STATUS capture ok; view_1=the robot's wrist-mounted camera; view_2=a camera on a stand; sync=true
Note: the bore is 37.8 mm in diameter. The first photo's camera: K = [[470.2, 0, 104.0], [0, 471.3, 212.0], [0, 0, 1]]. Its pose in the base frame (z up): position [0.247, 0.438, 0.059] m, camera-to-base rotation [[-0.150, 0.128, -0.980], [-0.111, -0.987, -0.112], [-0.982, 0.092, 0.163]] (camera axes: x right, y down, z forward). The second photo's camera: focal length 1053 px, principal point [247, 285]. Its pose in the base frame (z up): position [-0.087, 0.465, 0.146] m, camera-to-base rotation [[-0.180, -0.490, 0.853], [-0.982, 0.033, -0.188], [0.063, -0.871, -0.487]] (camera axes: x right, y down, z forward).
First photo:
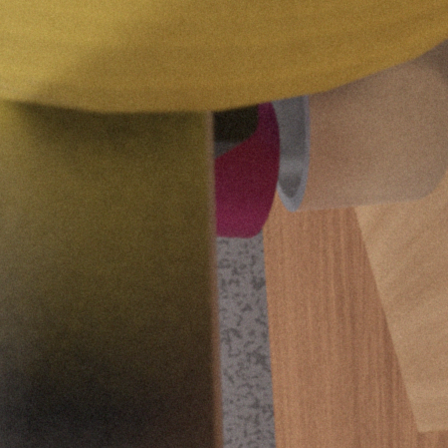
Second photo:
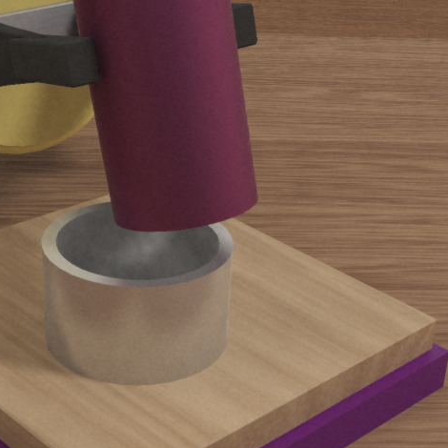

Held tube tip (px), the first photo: [250, 167]
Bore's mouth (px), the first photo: [282, 116]
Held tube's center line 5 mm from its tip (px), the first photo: [230, 166]
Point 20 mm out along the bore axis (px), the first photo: [195, 127]
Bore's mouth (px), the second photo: [138, 240]
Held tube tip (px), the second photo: [186, 207]
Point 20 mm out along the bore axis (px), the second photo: [139, 160]
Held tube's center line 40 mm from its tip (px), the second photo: [157, 32]
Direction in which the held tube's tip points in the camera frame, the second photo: [0.14, 0.93, 0.35]
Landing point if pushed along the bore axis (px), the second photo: [185, 238]
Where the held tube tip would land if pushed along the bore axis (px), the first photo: [286, 164]
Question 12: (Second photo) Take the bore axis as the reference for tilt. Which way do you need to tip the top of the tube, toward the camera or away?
toward
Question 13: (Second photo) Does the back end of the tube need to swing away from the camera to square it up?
No
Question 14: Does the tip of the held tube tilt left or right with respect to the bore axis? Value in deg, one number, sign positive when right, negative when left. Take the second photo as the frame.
+11
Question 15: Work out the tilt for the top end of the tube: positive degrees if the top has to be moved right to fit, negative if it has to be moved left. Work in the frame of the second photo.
+11°
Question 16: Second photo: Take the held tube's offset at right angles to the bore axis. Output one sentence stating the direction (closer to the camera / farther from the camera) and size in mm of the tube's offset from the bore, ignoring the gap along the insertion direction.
The tube is 1.5 mm farther from the camera.
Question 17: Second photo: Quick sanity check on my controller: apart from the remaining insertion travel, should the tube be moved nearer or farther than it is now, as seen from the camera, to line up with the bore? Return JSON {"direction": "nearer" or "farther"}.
{"direction": "nearer"}
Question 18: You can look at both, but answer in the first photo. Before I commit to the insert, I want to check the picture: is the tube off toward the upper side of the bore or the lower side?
It's off toward the lower side in the picture.
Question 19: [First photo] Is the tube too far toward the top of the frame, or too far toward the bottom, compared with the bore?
Too far toward the bottom
